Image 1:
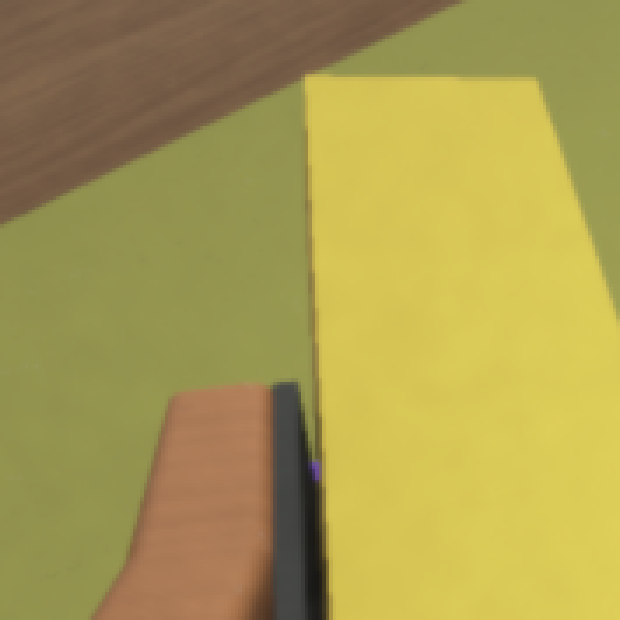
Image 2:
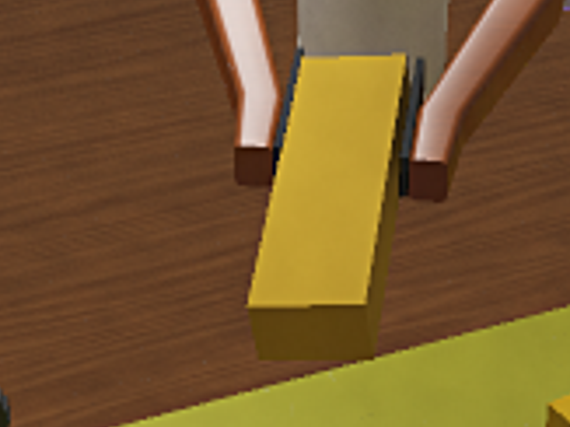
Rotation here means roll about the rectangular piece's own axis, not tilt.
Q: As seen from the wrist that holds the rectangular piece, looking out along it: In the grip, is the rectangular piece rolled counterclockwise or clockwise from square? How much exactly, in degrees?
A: 8° clockwise
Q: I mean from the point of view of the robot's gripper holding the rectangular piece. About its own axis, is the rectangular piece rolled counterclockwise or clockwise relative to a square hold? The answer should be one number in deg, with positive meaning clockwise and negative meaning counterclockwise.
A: 8
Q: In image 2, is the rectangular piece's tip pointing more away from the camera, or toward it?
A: toward
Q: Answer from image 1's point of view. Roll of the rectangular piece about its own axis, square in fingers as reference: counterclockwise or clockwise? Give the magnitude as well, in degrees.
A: 8° clockwise
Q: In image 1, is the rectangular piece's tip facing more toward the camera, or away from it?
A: away
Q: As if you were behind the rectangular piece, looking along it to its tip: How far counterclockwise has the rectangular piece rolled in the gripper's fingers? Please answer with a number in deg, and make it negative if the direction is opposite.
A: -8
